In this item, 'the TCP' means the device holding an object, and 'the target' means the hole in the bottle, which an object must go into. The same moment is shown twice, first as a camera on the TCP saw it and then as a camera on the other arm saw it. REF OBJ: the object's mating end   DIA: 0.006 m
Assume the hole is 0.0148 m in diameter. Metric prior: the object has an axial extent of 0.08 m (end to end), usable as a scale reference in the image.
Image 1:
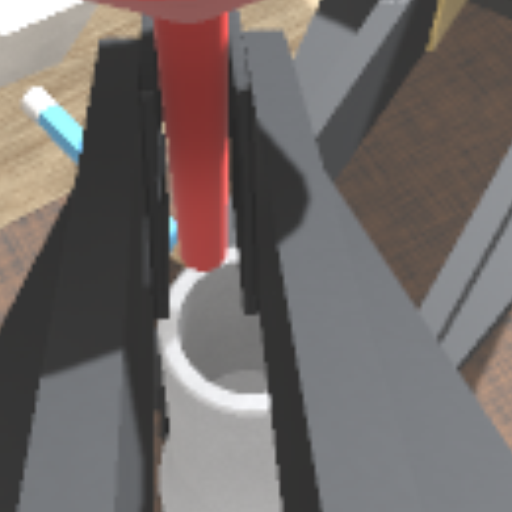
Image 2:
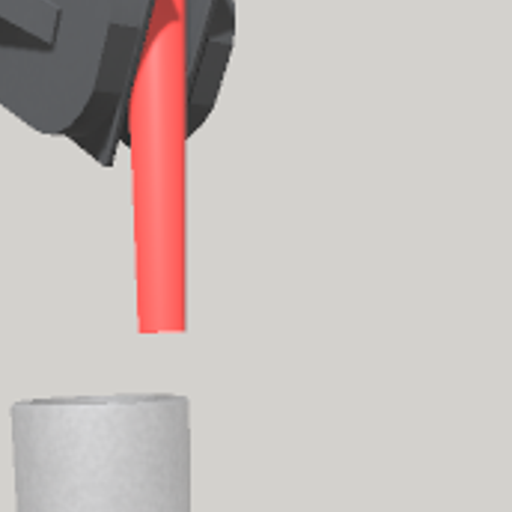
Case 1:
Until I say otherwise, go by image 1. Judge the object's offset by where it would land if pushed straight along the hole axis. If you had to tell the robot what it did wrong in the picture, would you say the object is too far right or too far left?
I'd say it's too far left.
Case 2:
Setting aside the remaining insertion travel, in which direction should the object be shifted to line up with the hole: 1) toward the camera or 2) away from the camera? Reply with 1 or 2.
1
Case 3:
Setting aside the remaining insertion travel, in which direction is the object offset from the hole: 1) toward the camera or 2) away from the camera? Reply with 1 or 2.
2
